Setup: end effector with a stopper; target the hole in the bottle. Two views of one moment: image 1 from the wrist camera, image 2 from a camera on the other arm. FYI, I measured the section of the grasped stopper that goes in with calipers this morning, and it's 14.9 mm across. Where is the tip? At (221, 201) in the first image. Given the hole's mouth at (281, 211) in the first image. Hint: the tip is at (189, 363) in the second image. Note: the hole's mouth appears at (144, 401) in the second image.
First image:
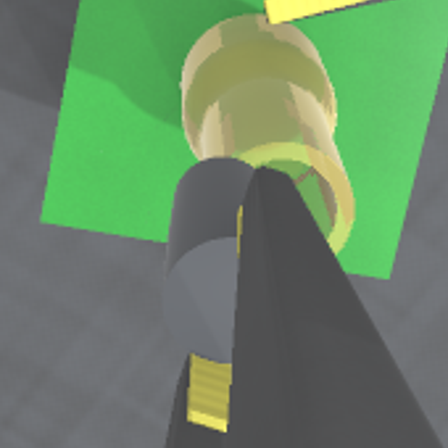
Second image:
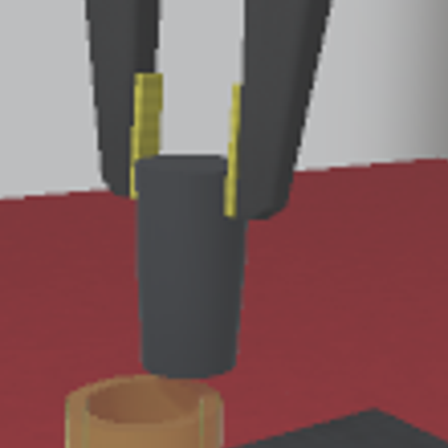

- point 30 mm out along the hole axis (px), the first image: (304, 316)
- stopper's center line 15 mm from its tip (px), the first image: (226, 249)
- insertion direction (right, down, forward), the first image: [-0.05, -0.23, 0.97]
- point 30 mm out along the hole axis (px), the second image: (147, 182)
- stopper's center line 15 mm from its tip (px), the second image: (191, 259)
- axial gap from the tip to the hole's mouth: 3 mm
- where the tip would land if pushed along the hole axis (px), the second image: (188, 383)
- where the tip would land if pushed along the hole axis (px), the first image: (220, 193)
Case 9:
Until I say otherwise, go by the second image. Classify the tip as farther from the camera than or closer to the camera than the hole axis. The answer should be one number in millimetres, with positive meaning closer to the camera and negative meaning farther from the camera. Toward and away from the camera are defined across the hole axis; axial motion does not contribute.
-7
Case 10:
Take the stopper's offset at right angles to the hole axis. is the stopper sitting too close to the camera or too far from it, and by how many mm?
too far from the camera, 7 mm
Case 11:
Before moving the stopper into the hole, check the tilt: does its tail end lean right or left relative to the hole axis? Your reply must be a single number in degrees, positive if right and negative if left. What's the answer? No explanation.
0
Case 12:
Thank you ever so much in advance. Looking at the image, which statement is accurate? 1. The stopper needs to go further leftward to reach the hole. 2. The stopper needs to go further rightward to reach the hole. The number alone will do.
1
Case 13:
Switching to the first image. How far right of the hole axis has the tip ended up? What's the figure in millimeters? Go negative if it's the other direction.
-8
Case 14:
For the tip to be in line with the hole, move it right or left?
right
